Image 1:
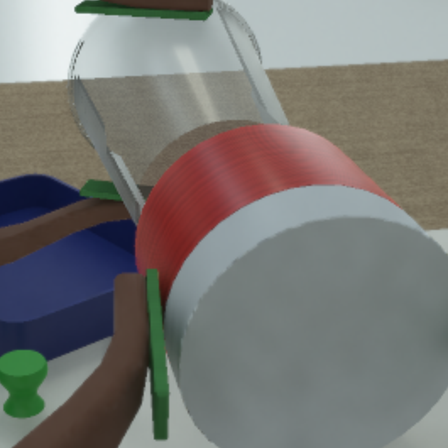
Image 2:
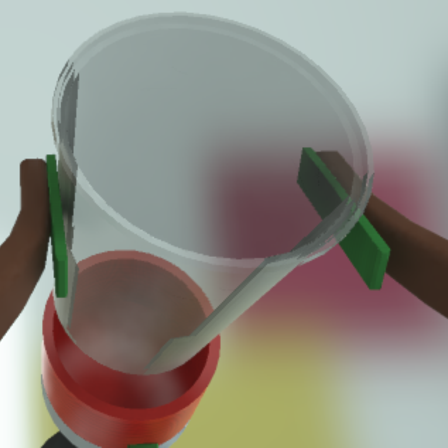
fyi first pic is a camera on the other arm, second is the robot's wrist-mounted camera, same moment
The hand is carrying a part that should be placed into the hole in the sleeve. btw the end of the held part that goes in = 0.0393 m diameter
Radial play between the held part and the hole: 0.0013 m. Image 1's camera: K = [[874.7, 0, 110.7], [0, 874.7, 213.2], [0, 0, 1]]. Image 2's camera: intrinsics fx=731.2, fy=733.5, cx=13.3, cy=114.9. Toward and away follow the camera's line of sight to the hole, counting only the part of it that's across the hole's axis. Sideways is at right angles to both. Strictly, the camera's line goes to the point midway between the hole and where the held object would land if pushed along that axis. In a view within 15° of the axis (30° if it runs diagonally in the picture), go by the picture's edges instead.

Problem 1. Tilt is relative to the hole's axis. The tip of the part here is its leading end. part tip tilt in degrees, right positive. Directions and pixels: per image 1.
-3

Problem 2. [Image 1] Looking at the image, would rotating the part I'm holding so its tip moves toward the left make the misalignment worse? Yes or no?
Yes

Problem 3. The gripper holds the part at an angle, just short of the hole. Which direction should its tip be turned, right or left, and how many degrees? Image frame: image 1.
Right, 3 degrees

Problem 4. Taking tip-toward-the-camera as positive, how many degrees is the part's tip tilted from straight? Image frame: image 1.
-5 degrees

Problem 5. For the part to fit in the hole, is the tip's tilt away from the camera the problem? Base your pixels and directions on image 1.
Yes

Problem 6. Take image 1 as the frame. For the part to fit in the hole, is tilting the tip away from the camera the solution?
No

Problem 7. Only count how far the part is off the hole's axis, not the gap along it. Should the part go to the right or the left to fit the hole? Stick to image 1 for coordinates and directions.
It should go to the right.

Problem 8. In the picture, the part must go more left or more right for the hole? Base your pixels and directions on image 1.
More right

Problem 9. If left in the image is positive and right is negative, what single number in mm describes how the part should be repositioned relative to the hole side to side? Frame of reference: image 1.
-1.2 mm

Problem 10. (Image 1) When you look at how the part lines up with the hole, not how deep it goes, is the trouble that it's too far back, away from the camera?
Yes

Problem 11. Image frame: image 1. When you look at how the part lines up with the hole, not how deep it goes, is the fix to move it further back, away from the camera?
No

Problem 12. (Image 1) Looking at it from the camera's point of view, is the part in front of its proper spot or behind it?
behind
